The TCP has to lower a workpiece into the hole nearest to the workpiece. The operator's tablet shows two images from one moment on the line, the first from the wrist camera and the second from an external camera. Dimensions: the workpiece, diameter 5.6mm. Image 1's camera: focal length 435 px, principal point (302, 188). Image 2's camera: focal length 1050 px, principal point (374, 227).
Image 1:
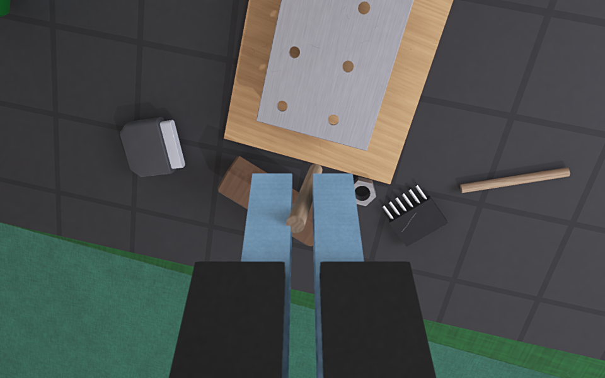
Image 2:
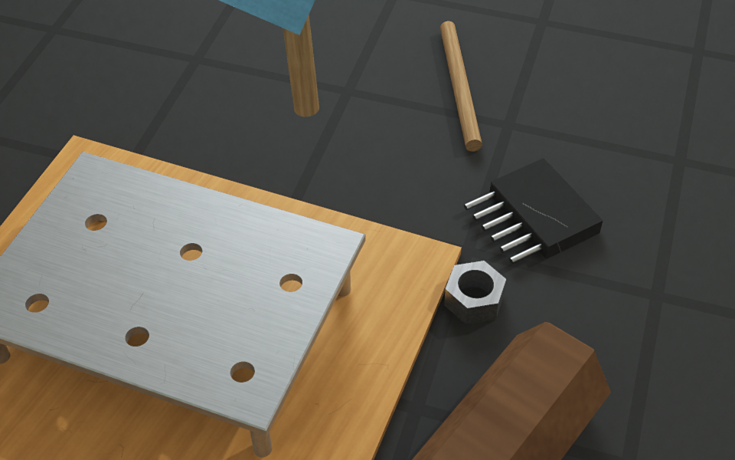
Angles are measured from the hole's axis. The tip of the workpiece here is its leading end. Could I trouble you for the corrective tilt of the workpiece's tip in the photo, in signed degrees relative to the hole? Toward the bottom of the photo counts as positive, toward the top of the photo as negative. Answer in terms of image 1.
-2.3°
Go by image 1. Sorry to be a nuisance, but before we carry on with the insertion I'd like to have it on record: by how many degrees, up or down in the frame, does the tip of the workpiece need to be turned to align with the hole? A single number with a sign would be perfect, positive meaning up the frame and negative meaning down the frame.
+2.3°
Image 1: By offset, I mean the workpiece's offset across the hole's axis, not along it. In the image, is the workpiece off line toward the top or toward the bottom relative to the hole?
Toward the bottom
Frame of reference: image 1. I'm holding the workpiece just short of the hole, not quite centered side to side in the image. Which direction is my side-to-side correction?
Rightward.
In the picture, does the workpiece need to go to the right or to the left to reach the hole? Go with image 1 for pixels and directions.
It needs to go to the right.
